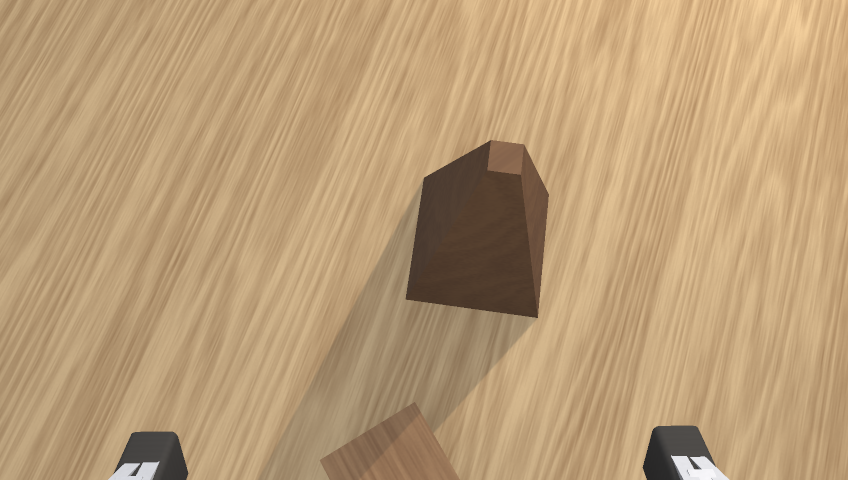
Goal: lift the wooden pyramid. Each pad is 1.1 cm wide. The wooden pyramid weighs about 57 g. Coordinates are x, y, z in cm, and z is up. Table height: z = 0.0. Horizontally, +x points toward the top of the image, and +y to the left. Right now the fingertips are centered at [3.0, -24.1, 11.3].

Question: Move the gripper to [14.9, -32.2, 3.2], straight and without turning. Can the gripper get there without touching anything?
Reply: No
